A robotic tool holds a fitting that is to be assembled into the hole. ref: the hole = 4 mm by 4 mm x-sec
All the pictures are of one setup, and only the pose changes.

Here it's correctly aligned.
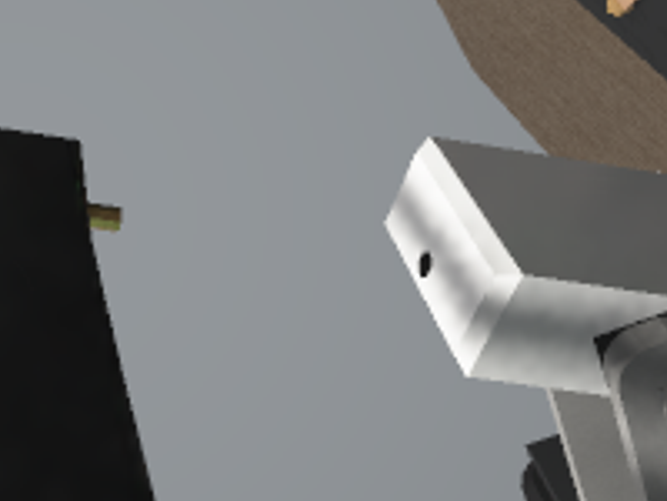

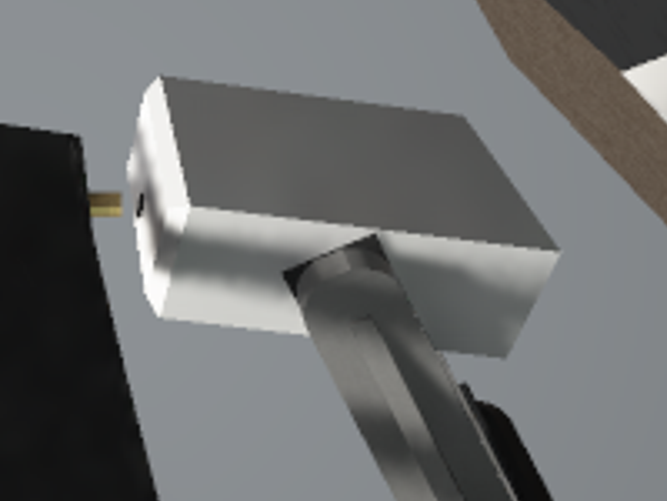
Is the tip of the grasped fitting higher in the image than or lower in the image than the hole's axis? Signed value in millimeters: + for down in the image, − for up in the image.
0.1

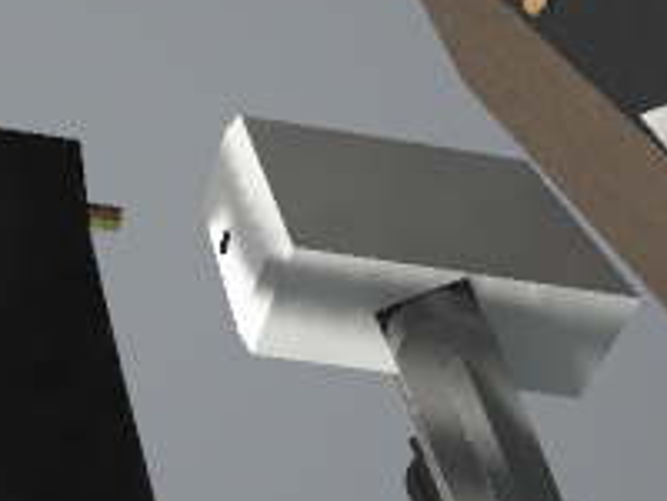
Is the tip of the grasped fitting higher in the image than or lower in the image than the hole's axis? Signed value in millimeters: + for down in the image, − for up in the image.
-1.2
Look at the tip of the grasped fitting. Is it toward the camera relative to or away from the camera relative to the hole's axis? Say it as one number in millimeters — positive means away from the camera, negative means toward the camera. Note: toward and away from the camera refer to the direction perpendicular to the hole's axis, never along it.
-0.7

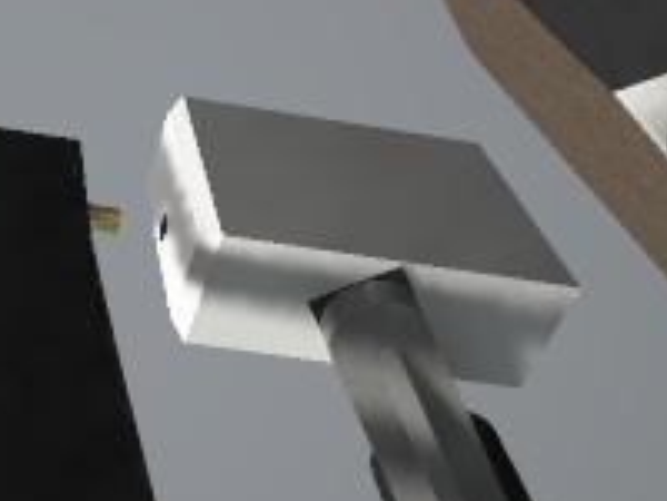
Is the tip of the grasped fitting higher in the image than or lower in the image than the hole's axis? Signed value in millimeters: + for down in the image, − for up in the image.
0.0
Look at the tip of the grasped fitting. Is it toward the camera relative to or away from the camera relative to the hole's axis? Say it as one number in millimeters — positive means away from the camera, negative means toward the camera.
1.1

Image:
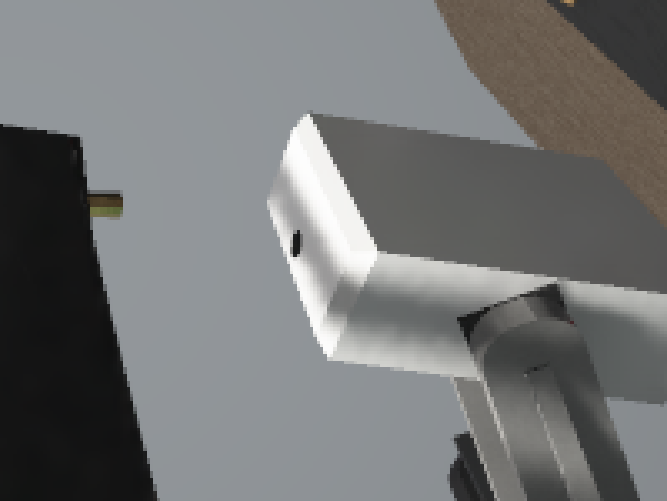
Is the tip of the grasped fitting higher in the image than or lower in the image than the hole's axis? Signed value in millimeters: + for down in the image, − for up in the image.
-1.9
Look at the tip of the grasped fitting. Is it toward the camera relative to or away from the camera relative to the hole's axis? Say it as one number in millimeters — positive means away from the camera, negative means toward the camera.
2.9

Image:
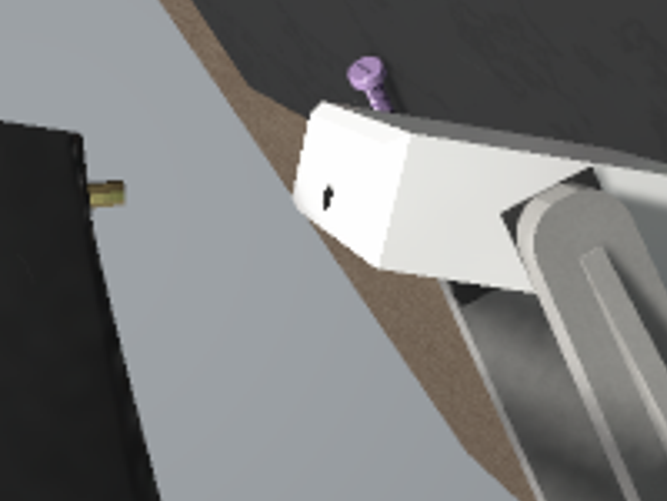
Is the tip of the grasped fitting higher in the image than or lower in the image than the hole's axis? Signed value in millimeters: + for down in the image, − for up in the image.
4.0
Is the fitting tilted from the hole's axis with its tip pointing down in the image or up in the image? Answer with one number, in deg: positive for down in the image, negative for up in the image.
-15
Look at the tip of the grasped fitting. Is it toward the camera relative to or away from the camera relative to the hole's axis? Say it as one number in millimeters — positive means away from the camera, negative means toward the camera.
0.7

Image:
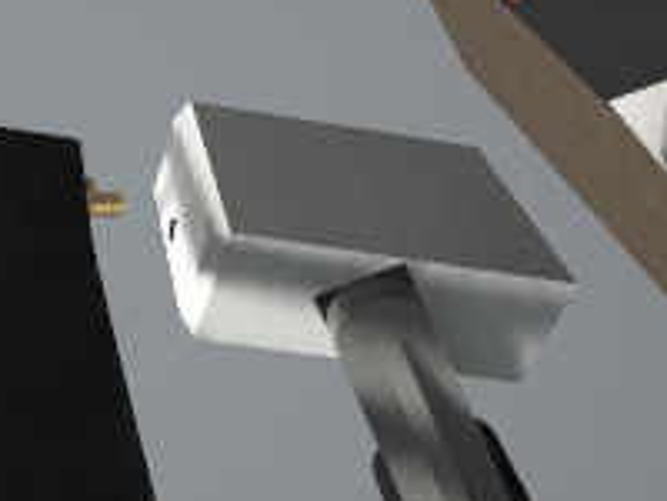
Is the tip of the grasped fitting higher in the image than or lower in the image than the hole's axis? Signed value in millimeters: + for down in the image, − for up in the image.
-2.5
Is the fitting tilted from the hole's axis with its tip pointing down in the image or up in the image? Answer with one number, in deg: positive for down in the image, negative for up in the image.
-7
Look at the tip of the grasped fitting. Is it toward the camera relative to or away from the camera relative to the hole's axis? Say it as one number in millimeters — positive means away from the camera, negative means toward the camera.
4.1

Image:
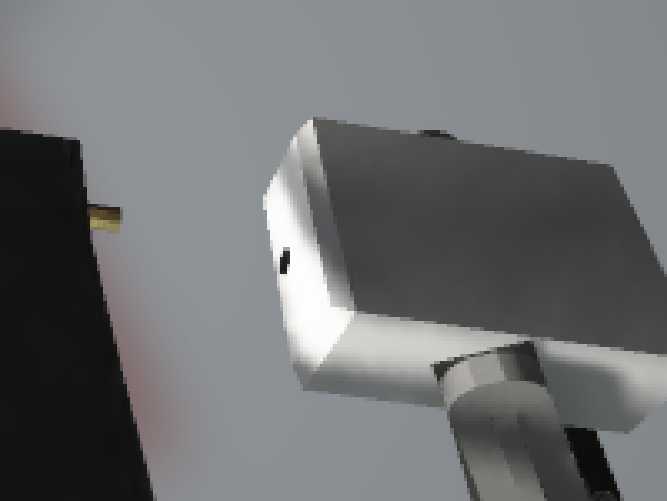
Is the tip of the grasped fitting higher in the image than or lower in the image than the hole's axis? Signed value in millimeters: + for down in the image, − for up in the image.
-2.4
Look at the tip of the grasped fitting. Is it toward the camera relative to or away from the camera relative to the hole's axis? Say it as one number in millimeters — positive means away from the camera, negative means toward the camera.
2.6
